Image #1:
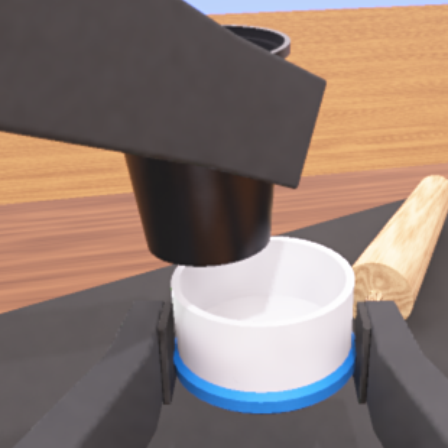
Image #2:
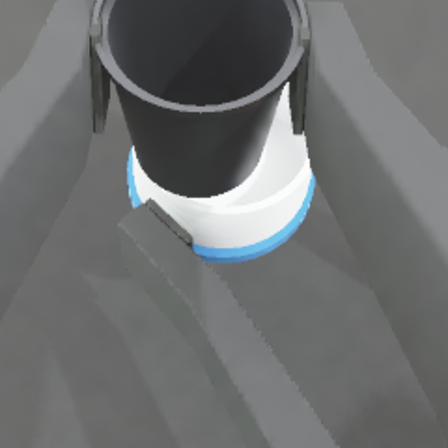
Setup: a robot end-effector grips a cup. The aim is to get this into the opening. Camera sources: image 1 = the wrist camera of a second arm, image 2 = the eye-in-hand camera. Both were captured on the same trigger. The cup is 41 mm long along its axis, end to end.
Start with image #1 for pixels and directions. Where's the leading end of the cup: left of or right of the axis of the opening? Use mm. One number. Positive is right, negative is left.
-11.7
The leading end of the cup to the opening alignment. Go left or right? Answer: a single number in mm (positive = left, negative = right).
-11.7
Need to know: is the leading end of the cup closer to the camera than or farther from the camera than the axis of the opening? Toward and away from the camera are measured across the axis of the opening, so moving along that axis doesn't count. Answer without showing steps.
Closer
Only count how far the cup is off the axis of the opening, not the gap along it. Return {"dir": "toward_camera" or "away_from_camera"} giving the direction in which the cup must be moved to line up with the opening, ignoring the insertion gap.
{"dir": "away_from_camera"}
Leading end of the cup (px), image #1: (209, 238)
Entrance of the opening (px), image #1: (262, 276)
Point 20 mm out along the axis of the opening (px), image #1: (260, 197)
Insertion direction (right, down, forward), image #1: [0.01, 0.83, 0.55]
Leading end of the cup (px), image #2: (198, 140)
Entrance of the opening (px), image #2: (226, 128)
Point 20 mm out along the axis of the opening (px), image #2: (231, 79)
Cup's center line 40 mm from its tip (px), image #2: (200, 25)
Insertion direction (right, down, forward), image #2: [-0.07, 0.60, 0.80]
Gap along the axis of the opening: 11.6 mm
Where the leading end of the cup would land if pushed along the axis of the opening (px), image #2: (197, 166)
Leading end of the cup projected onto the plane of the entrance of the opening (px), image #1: (212, 284)
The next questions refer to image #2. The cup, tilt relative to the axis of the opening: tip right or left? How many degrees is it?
Right, 1°
